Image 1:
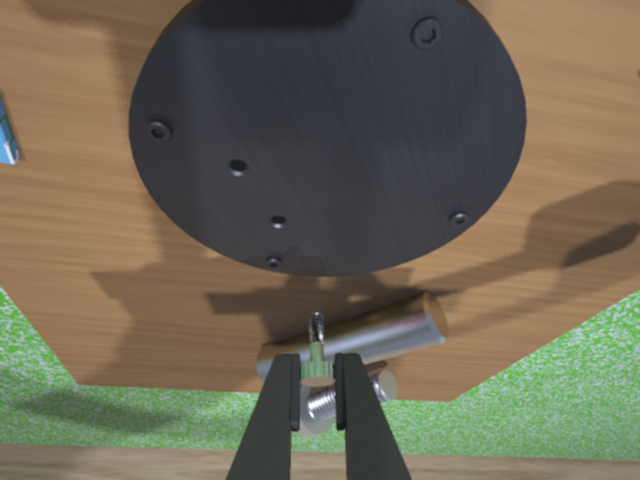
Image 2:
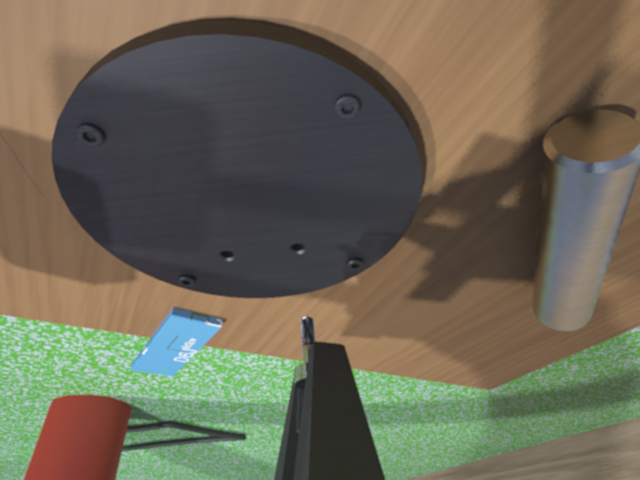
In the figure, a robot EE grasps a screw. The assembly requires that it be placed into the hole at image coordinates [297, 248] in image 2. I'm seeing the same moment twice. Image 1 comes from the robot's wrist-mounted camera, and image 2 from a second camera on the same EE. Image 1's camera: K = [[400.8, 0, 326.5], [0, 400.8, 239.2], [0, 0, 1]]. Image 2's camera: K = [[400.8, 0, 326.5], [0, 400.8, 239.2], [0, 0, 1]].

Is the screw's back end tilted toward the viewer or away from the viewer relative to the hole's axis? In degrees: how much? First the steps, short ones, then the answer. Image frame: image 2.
Tip at (307, 319)
10 mm back along its center line: (309, 351)
If it were straight, that would be at (308, 351)
The difference has a component of 0.1 px toward the viewer
At about 1.47 px/mm, that's 0.1 / 1.47 = 0.1 mm
Its back end leans asin(0.1 / 10) = 1° that way, so its tip points away from the viewer
Answer: 1° toward
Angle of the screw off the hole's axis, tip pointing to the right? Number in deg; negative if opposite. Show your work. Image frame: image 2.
Tip at (307, 319)
10 mm back along its center line: (309, 351)
If it were straight, that would be at (308, 351)
The difference has a component of 1.4 px to the right
At about 3.58 px/mm, that's 1.4 / 3.58 = 0.4 mm
Its back end leans asin(0.4 / 10) = 2° that way, so its tip points to the left
Answer: -2
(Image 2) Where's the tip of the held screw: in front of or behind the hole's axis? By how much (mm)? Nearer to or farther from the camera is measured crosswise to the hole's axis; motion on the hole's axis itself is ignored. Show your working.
Image 2: tip at (307, 319), hole at (297, 248)
Image 1: tip at (316, 315), hole at (278, 221)
Let g be the gap along the axis, d the offset away from image 2's camera, and s the offset to the right in image 2
s ≈ 2.4 mm
In image 2 it looks 20.9 mm out along the axis: 0.79 g + 0.61 d - 0.01 s = 20.9
In image 1 it looks 12.7 mm across the axis (right is positive): -0.93 d + 0.37 s = 12.7
Solving: g = 36.3 mm, d = -12.7 mm
Answer: 12.7 mm in front
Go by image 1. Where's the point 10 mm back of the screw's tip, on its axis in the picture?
(317, 348)
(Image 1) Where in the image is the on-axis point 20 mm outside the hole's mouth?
(274, 270)
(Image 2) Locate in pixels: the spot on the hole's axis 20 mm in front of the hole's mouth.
(298, 294)
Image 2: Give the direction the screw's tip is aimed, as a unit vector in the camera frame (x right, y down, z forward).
[-0.10, -0.77, 0.62]
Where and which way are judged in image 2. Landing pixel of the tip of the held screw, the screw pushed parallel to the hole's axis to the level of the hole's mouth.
(303, 226)
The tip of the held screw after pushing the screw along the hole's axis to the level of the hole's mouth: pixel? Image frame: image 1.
(315, 219)
